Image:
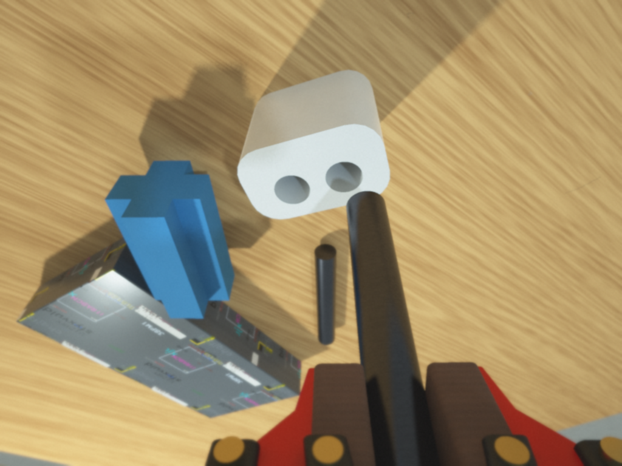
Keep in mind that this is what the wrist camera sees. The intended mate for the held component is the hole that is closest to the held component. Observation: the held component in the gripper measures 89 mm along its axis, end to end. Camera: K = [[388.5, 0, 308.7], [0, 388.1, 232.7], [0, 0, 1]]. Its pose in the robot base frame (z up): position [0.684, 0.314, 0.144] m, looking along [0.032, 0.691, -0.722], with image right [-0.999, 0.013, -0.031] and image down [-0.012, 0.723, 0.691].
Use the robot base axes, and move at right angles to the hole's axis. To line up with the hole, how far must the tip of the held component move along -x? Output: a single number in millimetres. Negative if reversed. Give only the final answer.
-6.3
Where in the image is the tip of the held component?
[365, 206]
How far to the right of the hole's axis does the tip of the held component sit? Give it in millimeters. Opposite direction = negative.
+6.3
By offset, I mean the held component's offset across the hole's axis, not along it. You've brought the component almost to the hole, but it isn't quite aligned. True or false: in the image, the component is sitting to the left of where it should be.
False
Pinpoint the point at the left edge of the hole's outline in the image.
[325, 179]
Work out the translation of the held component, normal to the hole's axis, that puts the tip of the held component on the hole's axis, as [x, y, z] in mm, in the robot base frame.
[6.3, 0.5, 0.0]
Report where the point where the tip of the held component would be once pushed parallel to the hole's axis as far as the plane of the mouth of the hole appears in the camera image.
[362, 176]
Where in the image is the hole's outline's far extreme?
[345, 192]
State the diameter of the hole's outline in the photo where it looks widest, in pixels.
38
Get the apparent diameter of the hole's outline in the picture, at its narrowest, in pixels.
31
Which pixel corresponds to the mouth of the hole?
[344, 177]
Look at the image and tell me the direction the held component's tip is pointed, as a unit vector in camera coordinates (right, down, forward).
[0.01, -0.69, 0.73]
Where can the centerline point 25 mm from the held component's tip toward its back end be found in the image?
[374, 264]
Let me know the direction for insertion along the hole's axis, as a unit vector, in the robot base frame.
[0.00, 0.00, -1.00]
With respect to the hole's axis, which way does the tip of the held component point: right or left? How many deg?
1 degree left
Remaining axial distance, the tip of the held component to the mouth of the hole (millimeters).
16.4 mm
